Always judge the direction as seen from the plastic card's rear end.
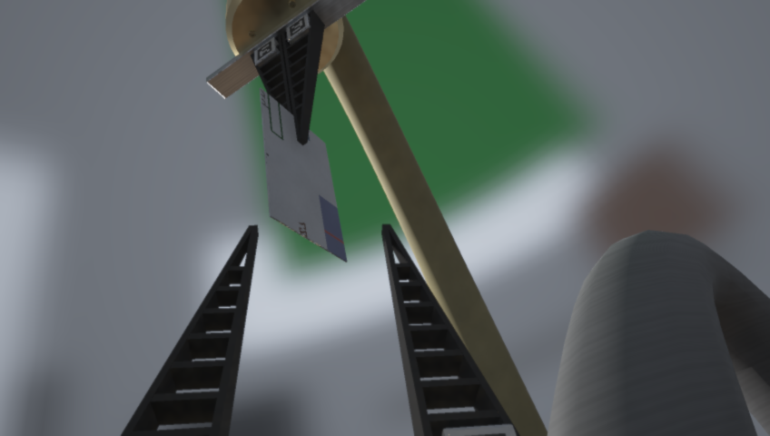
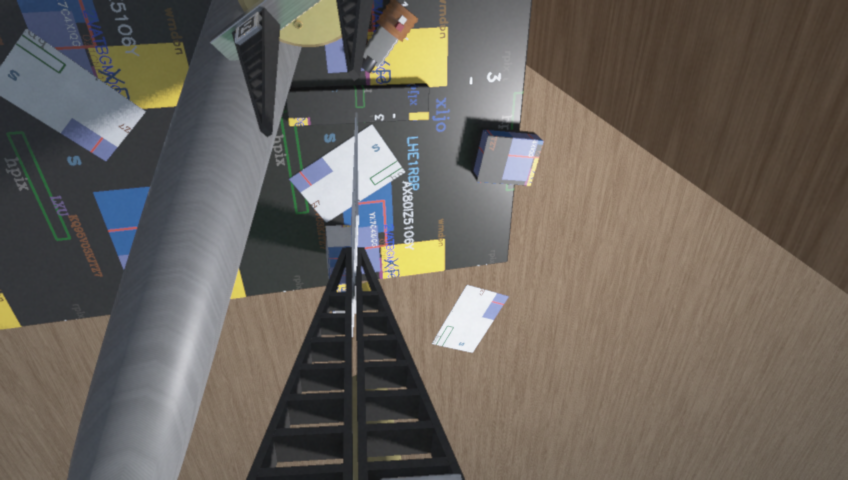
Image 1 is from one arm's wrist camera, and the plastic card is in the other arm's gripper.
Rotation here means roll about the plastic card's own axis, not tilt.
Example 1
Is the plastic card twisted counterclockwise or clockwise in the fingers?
Clockwise
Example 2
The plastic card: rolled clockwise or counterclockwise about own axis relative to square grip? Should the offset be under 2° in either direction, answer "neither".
Clockwise
